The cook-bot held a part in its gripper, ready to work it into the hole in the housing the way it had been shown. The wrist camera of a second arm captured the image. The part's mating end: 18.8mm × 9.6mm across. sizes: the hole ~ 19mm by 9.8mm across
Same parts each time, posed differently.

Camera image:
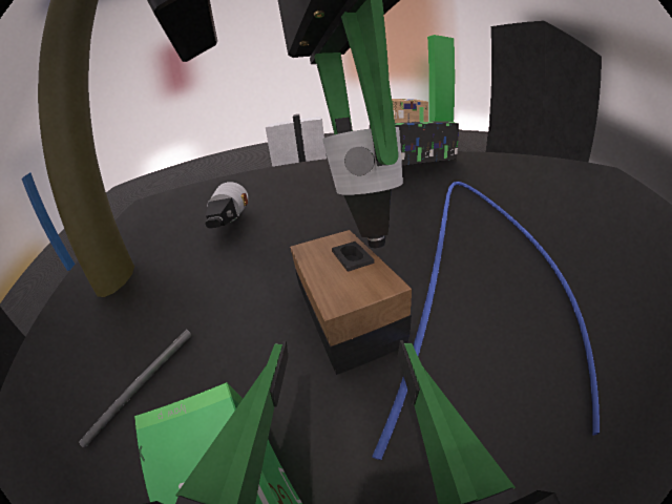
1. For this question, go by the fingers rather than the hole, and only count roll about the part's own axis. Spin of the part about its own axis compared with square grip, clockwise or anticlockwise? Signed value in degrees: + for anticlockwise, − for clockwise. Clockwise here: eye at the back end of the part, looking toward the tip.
-32

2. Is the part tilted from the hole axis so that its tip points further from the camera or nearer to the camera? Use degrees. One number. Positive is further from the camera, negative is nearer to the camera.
-7

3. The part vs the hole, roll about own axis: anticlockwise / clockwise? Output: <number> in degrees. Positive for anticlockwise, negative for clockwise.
-32

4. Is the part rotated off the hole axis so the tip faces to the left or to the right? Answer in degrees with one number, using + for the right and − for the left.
+3

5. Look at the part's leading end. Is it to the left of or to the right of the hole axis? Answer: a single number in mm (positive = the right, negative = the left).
+15.5

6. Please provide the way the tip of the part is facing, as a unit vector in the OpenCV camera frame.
[0.18, 0.91, 0.37]

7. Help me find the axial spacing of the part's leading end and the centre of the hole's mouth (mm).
2.1 mm

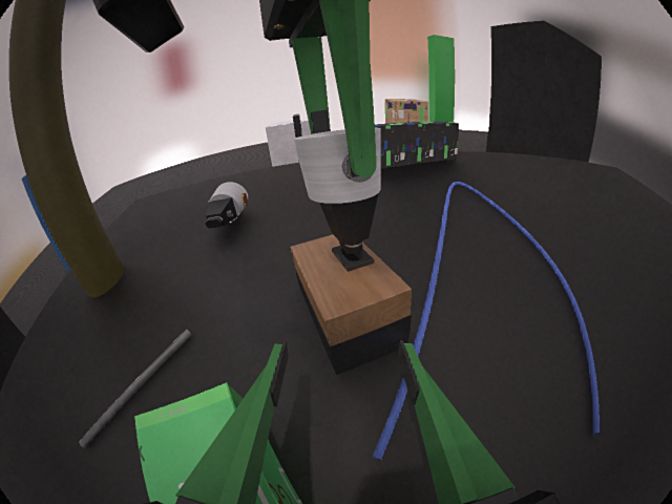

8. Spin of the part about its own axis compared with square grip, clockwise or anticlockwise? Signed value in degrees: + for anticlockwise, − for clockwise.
0

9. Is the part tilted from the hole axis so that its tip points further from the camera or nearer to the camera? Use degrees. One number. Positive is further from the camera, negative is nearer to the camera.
0

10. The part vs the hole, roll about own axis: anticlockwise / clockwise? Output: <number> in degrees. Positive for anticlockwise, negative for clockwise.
0

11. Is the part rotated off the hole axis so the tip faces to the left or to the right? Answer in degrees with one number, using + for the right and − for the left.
0

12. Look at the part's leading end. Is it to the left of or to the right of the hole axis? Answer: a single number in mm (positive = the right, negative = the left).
0.0

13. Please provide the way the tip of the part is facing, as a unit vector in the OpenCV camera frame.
[0.13, 0.86, 0.50]

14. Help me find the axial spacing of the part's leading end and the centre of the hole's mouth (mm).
4.0 mm

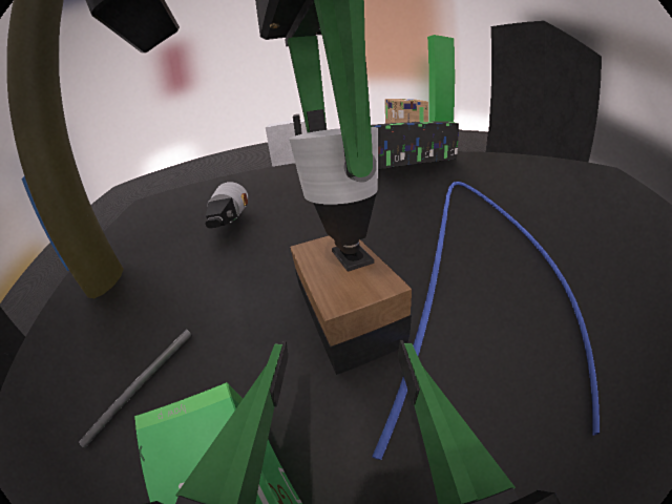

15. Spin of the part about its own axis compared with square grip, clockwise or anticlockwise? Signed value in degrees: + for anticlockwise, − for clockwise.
+7

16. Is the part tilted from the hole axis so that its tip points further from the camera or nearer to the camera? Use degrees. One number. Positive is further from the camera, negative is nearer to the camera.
+1

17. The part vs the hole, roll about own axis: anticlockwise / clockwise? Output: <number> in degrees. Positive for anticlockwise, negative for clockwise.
+7

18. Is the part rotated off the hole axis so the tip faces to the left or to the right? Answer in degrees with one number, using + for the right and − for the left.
0

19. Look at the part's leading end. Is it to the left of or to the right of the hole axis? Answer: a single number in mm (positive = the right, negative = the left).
-2.2

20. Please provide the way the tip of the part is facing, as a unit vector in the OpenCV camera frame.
[0.12, 0.85, 0.52]

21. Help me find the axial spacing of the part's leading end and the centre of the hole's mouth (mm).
4.7 mm

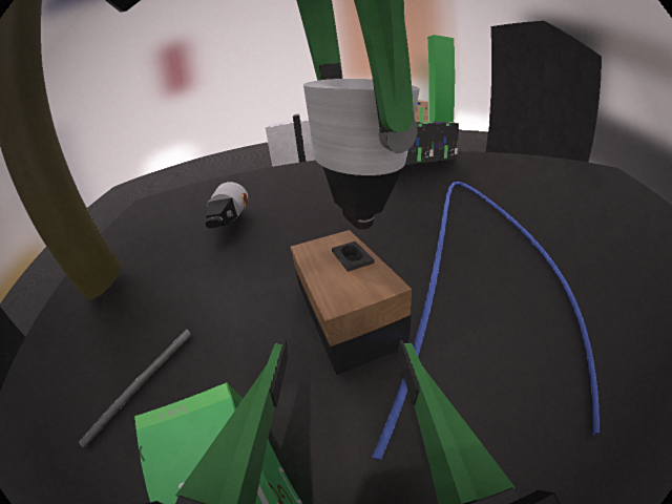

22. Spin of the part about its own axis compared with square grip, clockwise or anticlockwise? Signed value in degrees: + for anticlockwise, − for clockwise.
+10

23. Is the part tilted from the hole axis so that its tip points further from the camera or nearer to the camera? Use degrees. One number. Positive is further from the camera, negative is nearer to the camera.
+14

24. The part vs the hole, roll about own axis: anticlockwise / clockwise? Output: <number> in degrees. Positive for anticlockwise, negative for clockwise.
+9

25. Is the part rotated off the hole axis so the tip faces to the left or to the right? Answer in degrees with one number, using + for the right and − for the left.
-6

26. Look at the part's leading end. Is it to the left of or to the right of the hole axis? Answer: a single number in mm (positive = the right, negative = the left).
+4.9

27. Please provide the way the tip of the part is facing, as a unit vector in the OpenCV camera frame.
[0.02, 0.72, 0.69]

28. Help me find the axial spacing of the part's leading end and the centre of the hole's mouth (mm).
25.6 mm
